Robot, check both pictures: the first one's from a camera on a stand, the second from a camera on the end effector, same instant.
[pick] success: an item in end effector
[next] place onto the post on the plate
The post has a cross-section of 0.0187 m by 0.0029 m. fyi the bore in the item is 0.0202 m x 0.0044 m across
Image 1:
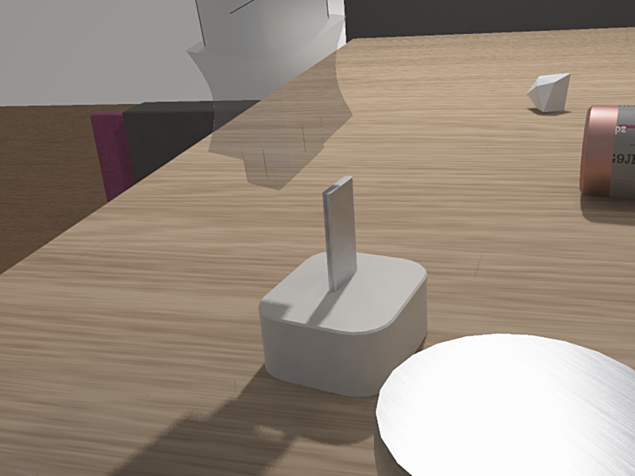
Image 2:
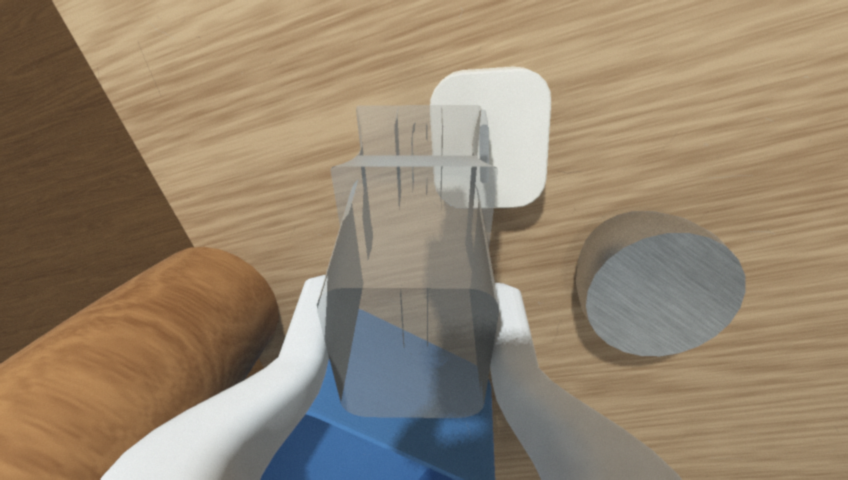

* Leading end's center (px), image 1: (286, 165)
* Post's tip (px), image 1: (337, 184)
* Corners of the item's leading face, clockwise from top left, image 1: (246, 183), (293, 141), (325, 148), (280, 191)
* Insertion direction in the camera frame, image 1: [0.07, 0.92, 0.39]
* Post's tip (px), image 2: (484, 154)
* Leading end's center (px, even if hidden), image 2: (420, 152)
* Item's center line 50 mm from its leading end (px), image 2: (415, 258)
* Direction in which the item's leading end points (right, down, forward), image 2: [0.01, -0.62, 0.78]
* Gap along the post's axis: 4.2 mm
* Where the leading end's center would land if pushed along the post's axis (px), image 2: (422, 149)
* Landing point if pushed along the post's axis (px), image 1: (288, 177)

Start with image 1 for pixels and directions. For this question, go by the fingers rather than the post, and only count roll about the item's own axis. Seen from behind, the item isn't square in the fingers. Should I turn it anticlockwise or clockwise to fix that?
clockwise

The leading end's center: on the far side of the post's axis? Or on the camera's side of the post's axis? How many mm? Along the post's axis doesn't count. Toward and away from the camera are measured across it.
Far side, 11.7 mm

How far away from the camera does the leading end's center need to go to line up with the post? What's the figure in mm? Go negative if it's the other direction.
-11.7

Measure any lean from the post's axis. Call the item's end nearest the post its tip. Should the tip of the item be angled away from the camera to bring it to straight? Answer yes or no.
no

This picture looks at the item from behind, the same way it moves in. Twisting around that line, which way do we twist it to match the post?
Counterclockwise.

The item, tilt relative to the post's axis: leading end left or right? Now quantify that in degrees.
Right, 2°

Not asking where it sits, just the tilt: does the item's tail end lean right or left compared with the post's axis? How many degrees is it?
Left, 2°
